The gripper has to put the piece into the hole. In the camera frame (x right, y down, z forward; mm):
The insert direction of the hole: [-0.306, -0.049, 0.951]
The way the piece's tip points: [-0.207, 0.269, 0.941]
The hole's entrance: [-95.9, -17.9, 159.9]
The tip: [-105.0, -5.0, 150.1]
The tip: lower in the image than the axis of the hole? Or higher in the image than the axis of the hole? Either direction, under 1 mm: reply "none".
Lower

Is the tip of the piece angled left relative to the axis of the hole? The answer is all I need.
No

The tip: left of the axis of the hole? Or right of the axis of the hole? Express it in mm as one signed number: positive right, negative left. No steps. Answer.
-12

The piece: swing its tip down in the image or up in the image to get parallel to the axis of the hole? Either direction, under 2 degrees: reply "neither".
Up
